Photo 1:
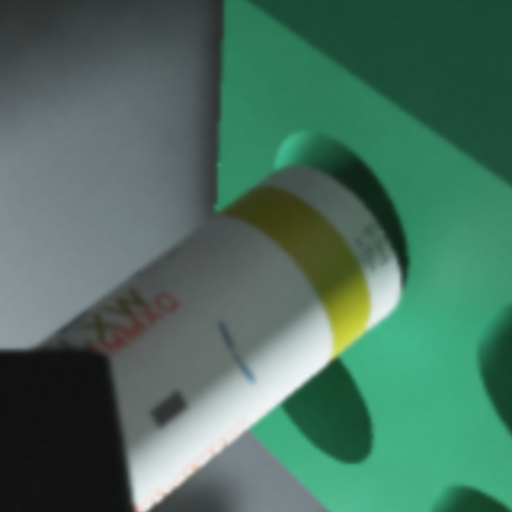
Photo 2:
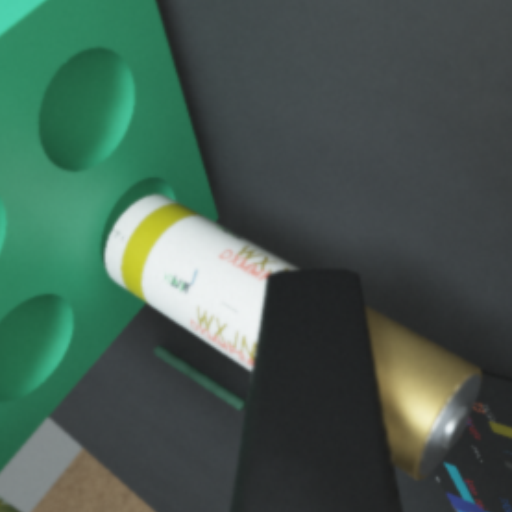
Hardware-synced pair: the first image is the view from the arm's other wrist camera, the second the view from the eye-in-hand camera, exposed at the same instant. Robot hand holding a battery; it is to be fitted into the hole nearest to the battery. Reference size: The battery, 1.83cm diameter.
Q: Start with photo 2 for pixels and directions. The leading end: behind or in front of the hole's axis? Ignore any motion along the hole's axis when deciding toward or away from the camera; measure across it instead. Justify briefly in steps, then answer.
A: Photo 2: leading end at (144, 239), hole at (139, 227)
Photo 1: leading end at (331, 240), hole at (338, 219)
Let g be the gap along the axis, d the offset away from photo 2's camera, and s the offset downward in photo 2
s ≈ 1.7 mm
In photo 2 it looks 1.7 mm out along the axis: 0.83 g + 0.56 d = 1.7
In photo 1 it looks 1.5 mm across the axis (down is positive): -0.86 d + 0.51 s = 1.5
Solving: g = 2.5 mm, d = -0.7 mm
Answer: in front
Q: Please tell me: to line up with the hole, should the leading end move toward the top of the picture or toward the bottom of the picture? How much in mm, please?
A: up, 1.7 mm
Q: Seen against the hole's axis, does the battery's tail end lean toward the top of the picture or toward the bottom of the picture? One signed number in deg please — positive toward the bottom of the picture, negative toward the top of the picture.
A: 3
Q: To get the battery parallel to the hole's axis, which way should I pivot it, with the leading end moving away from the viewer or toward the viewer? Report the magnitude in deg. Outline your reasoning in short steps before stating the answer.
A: If it were straight, the battery would be seen about 56° from end-on
It's seen about 51° from end-on
Its tail end leans 56 - 51 = 5° toward the viewer, so its leading end points away from the viewer
Answer: toward, 5°
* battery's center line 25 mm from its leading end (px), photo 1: (150, 380)
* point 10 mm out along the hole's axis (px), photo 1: (263, 262)
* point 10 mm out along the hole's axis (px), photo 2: (181, 247)
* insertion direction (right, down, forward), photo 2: [-0.85, -0.38, 0.37]
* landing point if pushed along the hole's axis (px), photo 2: (133, 234)
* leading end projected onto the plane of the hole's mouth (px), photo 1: (350, 229)
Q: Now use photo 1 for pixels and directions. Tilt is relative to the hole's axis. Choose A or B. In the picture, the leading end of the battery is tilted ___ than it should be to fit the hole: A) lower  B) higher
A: B
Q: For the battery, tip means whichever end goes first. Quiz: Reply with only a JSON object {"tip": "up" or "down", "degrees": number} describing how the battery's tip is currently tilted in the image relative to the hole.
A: {"tip": "up", "degrees": 7}
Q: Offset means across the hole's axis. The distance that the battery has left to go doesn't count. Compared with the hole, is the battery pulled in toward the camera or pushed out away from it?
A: Pulled in
